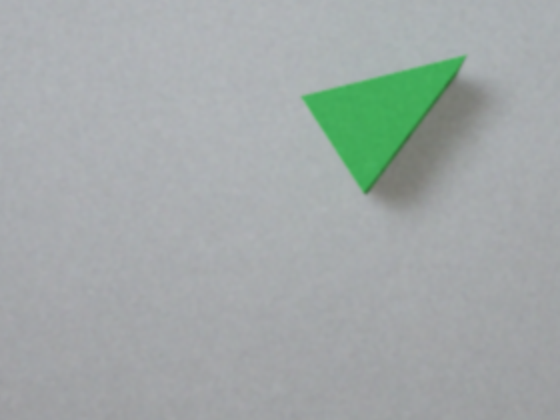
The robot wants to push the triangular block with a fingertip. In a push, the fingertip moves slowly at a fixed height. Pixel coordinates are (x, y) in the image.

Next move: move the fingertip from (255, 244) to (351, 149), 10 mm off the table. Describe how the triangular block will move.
It slides along with almost no turn.
